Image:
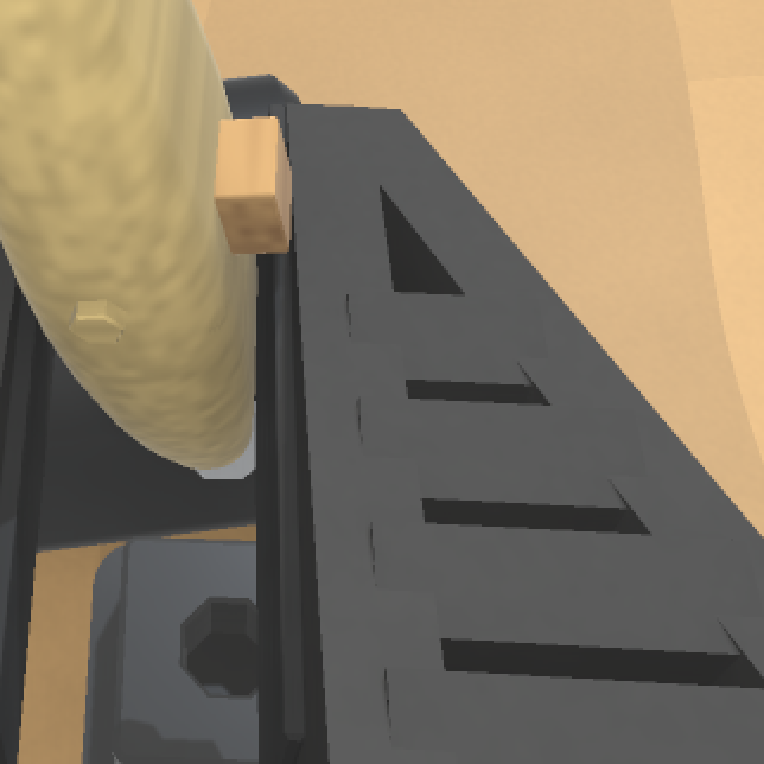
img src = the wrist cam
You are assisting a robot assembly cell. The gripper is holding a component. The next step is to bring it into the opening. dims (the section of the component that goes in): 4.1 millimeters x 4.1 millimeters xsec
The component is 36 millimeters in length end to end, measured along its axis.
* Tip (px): (229, 447)
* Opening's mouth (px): (229, 646)
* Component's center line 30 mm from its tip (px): (60, 15)
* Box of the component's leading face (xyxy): [196, 416, 263, 479]
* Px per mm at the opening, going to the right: 18.9
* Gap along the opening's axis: 0.0152 m
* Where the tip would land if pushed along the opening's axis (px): (227, 571)

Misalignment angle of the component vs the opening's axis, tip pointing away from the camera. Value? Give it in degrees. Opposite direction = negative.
-0.7

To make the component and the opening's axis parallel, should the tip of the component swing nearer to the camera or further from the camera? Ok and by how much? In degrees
Further, 0.7 degrees

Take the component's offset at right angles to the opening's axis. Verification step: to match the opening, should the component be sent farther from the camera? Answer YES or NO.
NO

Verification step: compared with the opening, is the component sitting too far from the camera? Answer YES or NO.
YES
